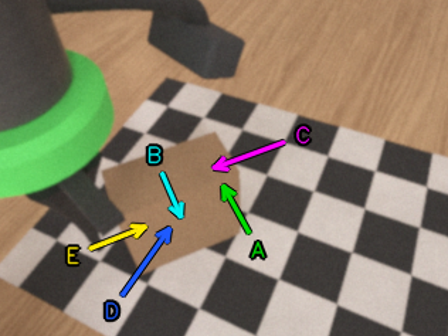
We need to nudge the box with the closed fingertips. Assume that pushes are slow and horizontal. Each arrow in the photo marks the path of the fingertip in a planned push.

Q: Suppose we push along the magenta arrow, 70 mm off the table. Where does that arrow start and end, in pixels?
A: From [283, 142] to [214, 167]

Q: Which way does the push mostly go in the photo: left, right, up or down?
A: left

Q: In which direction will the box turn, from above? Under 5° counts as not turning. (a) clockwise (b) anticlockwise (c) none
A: c
